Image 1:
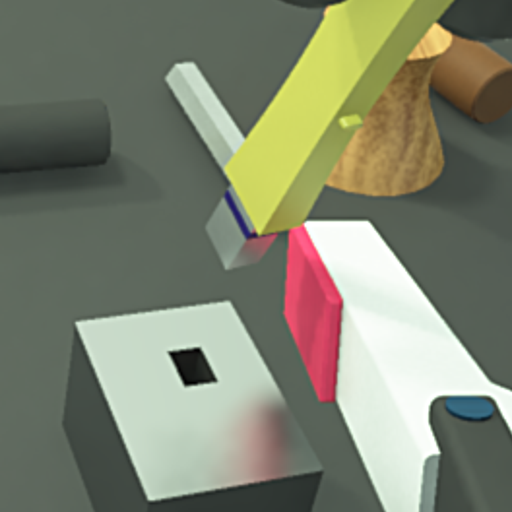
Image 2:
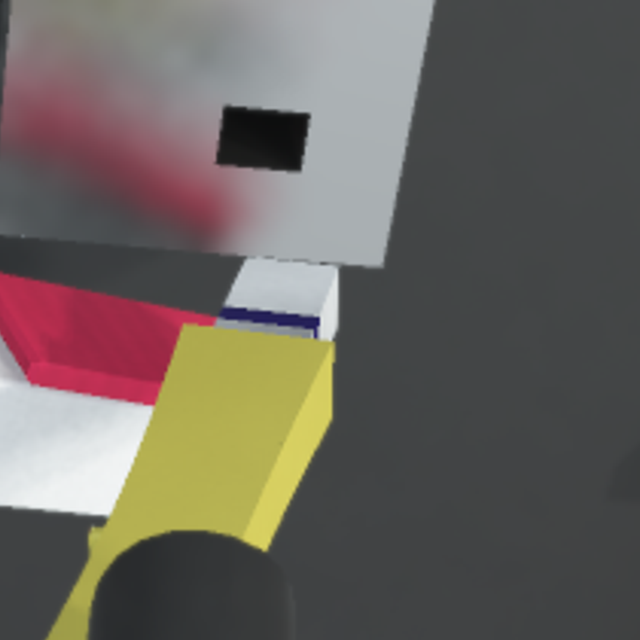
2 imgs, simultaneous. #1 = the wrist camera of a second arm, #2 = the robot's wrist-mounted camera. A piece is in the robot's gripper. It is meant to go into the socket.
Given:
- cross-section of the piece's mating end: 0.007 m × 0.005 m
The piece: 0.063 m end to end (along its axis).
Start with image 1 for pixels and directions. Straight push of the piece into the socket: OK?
Not yet. Tilt the piece's tail end 12.8° left and 13.9° away from the camera, pivoting on its tip. Turn it 8.2° clockwise, as seen from its tail end. Shift the piece 1.8 mm left and 1.3 mm toward the camera. Then slide it straight in.
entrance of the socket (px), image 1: (192, 366)
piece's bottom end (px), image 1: (230, 245)
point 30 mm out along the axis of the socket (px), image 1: (225, 206)
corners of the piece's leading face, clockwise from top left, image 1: (204, 228), (235, 221), (257, 263), (225, 270)
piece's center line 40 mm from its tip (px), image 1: (352, 57)
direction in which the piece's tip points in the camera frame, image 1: [-0.23, 0.61, 0.76]
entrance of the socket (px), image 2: (262, 139)
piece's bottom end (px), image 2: (293, 289)
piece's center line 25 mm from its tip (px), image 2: (213, 475)
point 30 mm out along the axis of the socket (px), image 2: (306, 311)
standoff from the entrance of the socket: 22.5 mm
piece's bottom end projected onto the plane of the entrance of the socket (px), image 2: (262, 163)
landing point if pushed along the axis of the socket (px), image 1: (205, 363)
